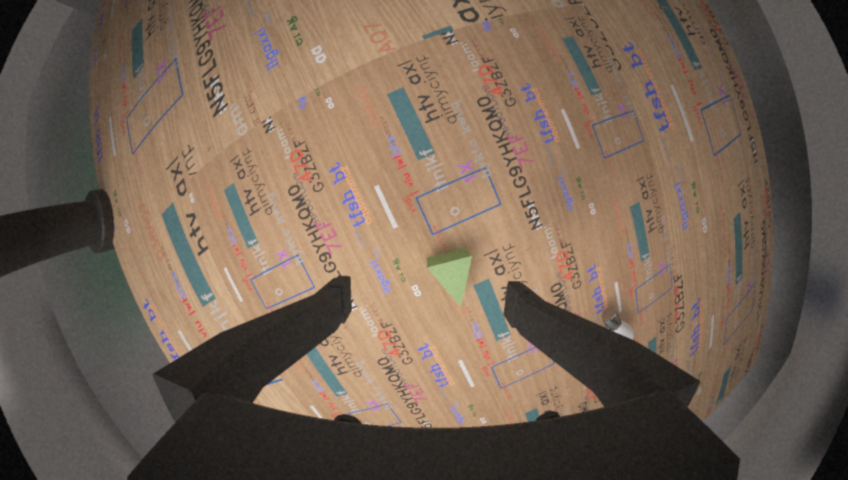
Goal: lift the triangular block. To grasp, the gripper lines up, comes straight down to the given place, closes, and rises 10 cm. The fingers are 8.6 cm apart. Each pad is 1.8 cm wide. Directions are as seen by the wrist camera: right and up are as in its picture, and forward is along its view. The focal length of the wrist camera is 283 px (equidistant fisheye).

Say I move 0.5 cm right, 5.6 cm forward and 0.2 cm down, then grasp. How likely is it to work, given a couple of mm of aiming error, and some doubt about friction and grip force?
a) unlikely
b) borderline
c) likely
c
